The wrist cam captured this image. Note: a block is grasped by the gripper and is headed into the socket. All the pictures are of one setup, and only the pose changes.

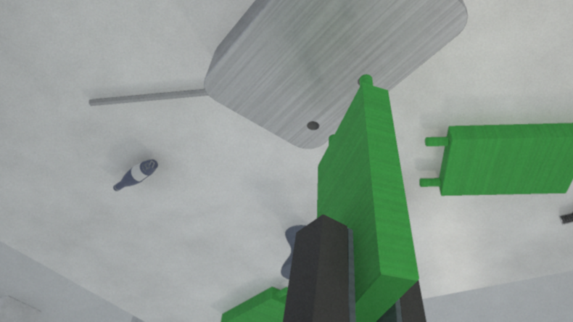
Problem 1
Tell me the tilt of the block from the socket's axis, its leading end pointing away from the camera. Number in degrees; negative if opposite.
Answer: 1
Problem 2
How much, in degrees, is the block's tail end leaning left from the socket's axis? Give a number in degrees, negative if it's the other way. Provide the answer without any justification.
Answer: -1
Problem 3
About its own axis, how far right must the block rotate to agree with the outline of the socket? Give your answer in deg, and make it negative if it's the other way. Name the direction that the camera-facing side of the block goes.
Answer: 20
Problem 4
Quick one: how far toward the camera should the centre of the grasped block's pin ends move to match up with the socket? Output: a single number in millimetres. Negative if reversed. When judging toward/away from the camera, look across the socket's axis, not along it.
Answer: -6.0

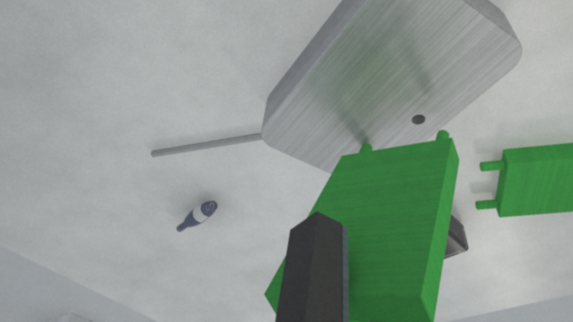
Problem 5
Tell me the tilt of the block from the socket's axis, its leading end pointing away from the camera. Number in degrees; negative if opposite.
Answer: 16
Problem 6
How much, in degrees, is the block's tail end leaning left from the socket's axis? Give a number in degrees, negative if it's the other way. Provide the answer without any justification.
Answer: 16
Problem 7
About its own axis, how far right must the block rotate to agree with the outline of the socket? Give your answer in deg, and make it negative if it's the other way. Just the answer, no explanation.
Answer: -30
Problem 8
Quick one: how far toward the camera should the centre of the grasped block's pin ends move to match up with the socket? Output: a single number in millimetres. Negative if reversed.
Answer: -4.4

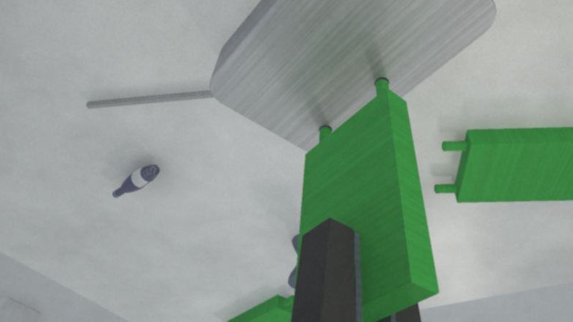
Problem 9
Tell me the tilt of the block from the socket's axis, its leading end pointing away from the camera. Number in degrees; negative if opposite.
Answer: 0
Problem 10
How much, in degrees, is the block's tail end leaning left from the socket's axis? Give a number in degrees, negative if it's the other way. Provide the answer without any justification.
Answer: 0
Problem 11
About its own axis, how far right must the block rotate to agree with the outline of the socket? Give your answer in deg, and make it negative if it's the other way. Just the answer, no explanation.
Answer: 0
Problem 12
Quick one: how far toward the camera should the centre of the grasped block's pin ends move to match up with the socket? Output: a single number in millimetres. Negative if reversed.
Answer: 0.0

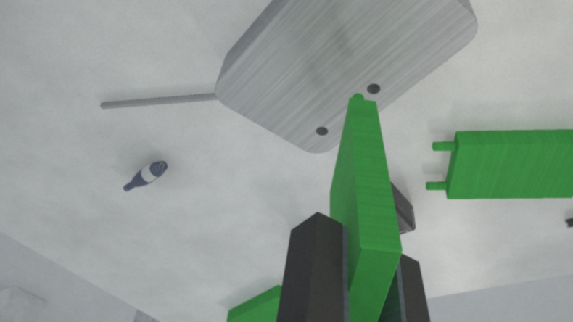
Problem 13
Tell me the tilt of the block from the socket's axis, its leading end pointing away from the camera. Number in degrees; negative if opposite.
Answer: 12
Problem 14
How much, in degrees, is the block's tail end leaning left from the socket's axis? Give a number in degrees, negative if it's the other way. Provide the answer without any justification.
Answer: -2
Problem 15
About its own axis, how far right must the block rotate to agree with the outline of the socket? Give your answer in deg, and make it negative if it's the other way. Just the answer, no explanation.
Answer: 31
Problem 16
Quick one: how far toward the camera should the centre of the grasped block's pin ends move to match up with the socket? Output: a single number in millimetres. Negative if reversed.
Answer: 2.0

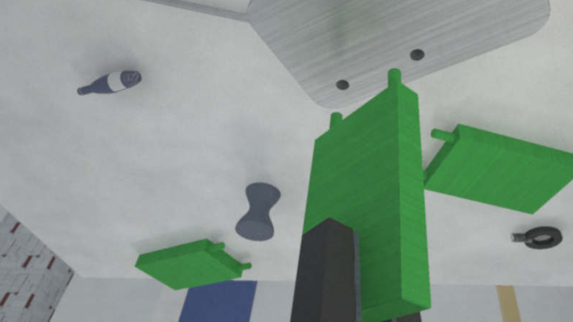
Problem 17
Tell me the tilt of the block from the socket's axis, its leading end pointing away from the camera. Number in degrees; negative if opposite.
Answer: -5
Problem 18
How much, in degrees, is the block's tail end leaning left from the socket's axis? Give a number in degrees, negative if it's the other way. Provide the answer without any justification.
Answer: 1
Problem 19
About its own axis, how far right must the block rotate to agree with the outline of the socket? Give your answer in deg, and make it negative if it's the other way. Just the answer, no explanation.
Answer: 20
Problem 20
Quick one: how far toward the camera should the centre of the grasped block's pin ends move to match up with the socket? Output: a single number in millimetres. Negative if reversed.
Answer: 2.5

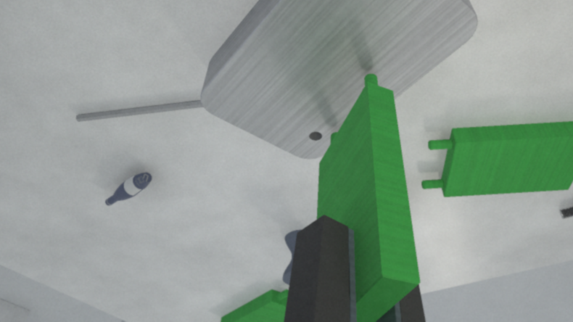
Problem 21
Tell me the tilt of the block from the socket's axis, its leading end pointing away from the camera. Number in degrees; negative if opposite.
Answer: 2
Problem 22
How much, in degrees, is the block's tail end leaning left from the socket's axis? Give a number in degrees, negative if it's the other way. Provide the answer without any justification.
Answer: 3
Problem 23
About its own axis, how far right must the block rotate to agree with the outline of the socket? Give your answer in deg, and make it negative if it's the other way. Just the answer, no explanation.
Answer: 18
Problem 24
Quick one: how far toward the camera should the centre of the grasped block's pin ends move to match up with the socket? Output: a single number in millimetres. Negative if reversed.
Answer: -4.8

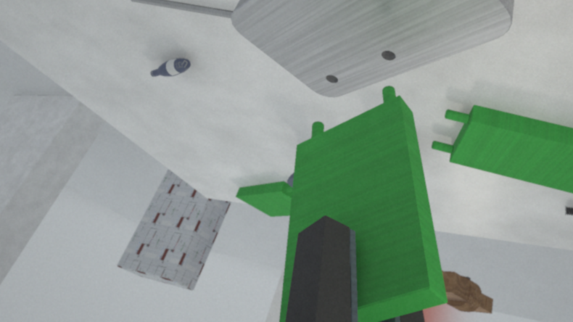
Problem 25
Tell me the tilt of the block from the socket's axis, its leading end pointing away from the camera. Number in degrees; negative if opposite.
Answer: 18
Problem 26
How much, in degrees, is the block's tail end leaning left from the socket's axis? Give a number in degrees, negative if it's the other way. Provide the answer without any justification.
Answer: -13
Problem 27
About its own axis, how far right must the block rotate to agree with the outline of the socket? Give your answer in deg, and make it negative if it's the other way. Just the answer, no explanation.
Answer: -10
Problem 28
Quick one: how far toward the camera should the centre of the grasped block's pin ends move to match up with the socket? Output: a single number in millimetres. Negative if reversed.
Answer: 1.8

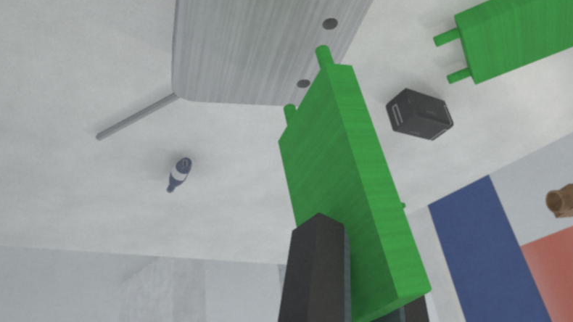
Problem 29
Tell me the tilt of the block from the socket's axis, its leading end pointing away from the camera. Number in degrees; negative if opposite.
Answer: -2
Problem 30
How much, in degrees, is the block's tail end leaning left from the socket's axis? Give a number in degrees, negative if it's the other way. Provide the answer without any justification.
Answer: -3
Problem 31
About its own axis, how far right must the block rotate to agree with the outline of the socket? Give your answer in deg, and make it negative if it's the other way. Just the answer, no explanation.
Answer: -5
